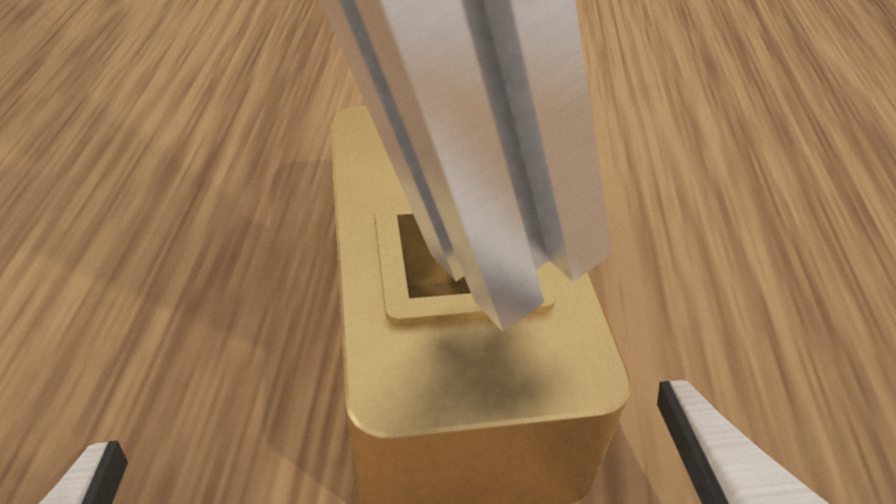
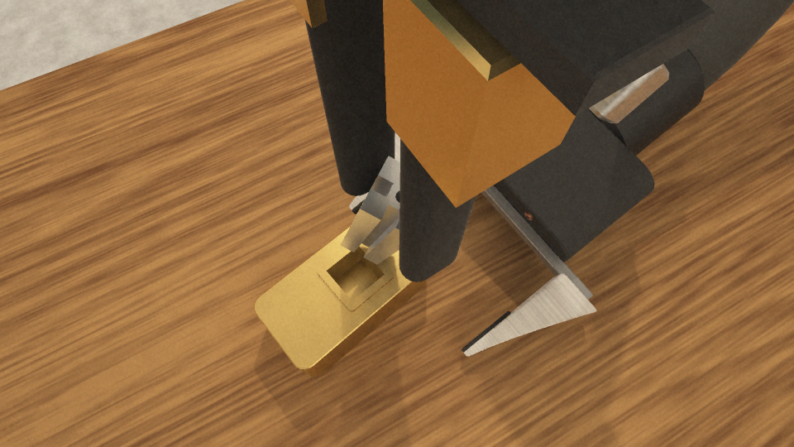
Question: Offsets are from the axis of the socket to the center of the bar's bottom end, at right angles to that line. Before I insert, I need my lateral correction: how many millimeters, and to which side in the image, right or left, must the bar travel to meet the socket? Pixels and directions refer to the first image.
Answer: 9.5 mm, left
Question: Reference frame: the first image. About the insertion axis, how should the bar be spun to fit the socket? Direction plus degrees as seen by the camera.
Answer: CW 24°
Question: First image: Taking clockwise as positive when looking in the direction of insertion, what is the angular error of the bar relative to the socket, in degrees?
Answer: -24°
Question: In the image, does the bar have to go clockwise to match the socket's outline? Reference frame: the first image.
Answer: Yes.
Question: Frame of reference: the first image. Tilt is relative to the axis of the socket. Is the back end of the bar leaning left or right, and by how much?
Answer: Left, 17°
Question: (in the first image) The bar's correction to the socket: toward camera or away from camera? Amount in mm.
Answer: Away from camera, 12.1 mm.
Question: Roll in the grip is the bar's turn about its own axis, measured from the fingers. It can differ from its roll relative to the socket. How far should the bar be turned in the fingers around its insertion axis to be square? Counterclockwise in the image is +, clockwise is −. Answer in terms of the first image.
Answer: -32°
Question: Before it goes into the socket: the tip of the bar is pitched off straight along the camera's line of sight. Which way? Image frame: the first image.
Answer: Away from the lens
